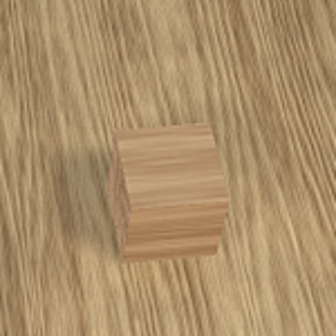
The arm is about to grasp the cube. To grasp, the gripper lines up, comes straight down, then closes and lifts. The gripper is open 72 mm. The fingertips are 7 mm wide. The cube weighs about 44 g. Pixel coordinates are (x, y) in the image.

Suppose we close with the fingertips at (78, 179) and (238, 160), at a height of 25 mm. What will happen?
It's held firmly, and lifts cleanly.
